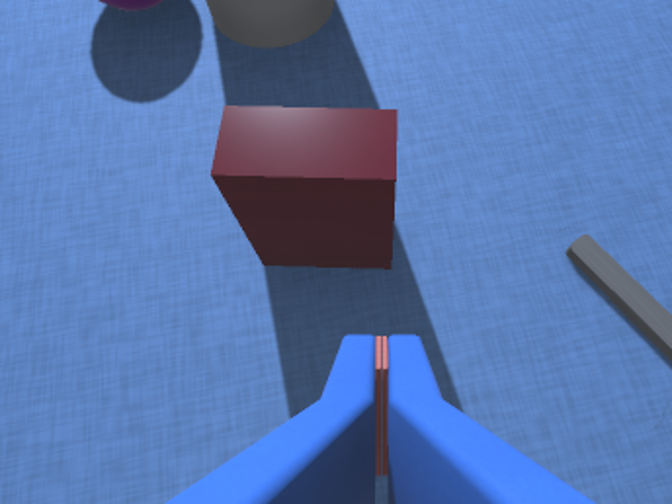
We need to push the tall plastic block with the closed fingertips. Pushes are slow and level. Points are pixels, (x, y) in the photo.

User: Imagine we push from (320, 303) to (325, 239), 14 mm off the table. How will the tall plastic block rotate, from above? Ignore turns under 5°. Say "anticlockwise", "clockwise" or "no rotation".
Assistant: no rotation
